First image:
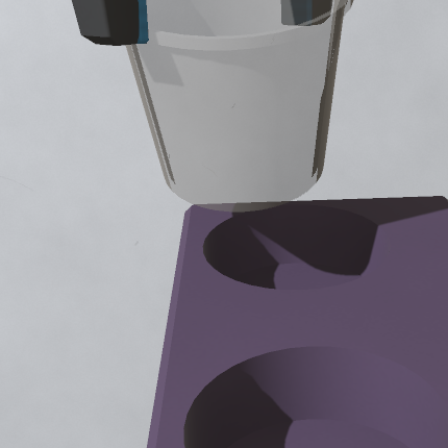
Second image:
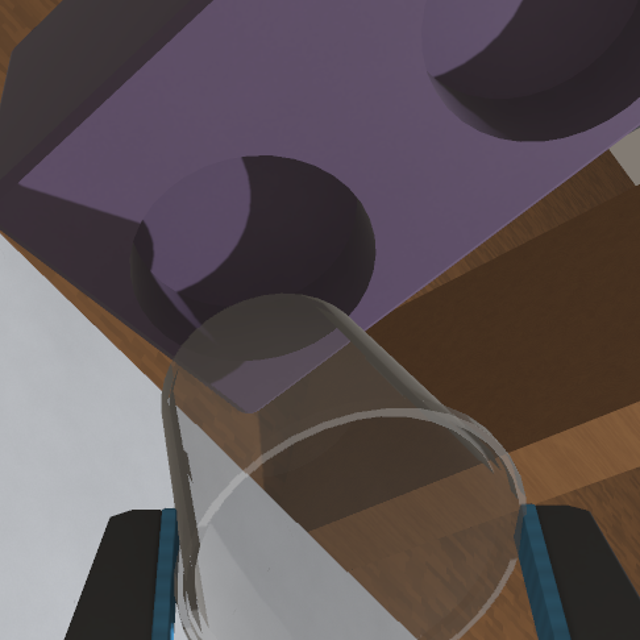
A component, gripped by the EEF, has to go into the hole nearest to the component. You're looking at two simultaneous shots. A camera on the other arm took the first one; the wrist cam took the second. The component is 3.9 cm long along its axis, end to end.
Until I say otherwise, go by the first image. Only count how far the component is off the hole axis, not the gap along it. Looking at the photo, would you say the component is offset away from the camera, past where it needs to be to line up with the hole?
Yes
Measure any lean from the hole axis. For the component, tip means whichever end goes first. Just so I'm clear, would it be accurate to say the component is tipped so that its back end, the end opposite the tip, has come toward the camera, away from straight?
Yes
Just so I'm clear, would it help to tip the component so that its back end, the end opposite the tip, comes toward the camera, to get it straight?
No
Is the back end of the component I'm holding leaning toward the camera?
Yes.
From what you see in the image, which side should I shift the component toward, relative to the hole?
The right
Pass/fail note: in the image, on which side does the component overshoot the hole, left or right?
Left
